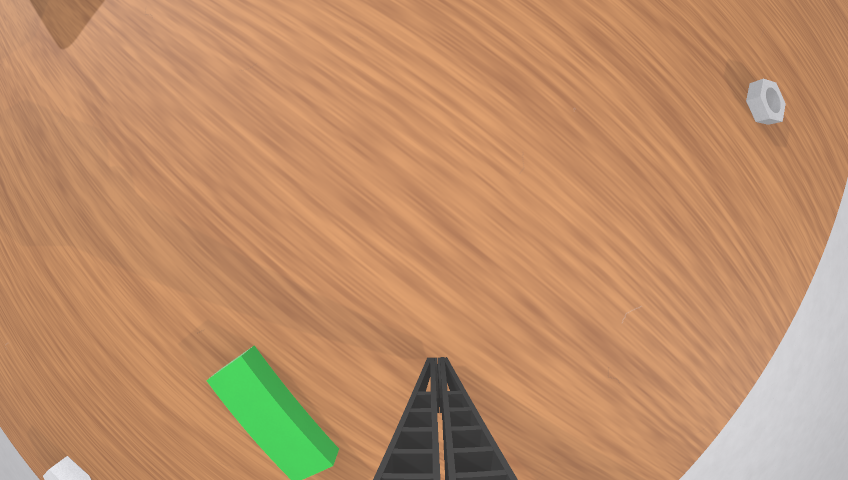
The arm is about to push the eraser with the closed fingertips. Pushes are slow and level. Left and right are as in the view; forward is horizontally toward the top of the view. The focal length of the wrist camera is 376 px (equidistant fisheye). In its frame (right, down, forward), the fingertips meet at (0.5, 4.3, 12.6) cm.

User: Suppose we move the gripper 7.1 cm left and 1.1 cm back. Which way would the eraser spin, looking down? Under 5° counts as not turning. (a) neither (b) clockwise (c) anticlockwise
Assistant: c
